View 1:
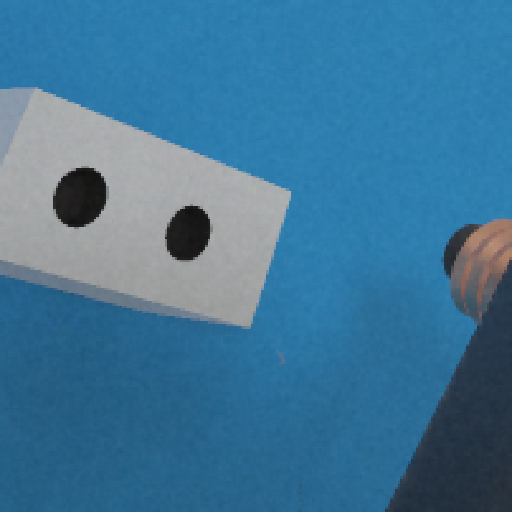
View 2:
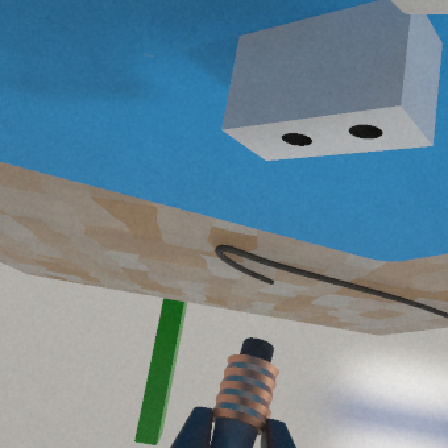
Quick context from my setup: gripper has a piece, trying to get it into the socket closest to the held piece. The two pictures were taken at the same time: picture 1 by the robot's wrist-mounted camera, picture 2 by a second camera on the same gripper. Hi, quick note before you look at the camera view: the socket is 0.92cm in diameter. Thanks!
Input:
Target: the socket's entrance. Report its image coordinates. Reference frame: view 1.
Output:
(188, 233)

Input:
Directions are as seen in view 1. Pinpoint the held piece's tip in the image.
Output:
(466, 251)

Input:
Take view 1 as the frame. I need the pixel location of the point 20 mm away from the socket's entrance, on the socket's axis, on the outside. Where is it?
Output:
(266, 240)

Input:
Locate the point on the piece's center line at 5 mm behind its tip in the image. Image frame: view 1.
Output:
(486, 265)

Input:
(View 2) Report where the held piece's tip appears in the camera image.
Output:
(259, 344)

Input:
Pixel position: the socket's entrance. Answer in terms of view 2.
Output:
(297, 139)

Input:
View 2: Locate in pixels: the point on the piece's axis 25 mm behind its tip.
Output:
(233, 437)

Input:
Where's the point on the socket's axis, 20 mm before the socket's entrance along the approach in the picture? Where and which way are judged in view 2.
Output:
(286, 204)

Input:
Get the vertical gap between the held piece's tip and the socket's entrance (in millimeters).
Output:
59 mm

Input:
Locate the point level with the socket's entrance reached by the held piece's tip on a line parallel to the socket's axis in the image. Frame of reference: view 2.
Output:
(291, 142)

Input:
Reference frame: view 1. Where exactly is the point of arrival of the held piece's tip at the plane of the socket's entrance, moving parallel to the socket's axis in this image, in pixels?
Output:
(203, 230)

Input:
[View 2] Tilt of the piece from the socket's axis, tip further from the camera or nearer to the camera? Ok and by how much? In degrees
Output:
Further, 20°

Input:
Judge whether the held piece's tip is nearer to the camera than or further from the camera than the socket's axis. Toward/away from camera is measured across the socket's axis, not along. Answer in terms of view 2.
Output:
Further

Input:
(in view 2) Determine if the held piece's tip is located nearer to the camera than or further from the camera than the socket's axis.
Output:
Further

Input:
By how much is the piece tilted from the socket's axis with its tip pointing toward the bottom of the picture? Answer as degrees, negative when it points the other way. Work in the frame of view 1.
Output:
-18

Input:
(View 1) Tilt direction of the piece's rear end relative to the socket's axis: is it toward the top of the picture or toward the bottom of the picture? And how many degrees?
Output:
Down, 18°
